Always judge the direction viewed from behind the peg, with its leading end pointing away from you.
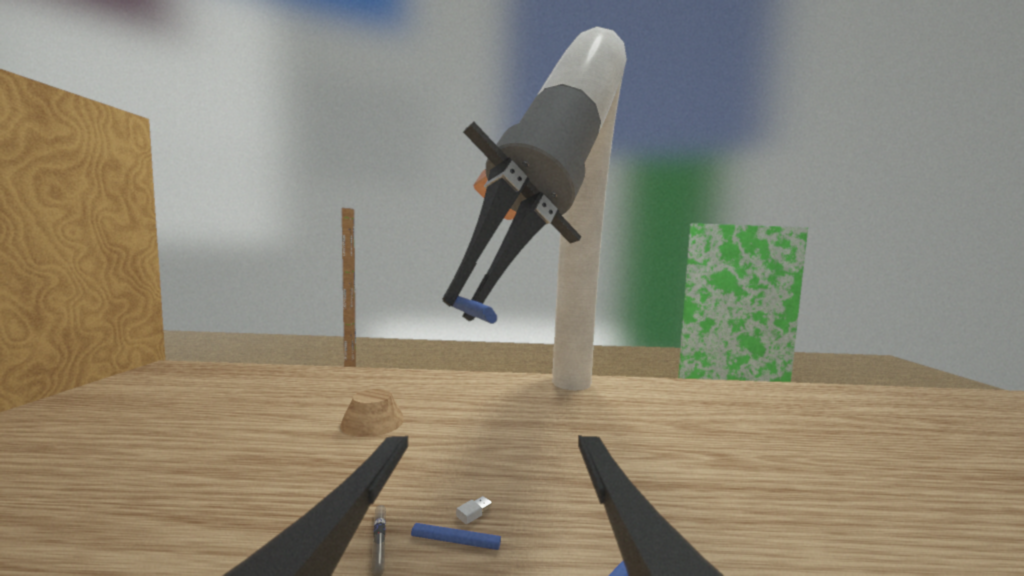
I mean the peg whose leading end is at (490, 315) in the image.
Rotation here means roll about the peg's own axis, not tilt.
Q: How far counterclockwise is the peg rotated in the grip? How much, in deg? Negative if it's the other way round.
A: +17
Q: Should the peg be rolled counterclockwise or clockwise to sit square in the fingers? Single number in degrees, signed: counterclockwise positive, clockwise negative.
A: -17
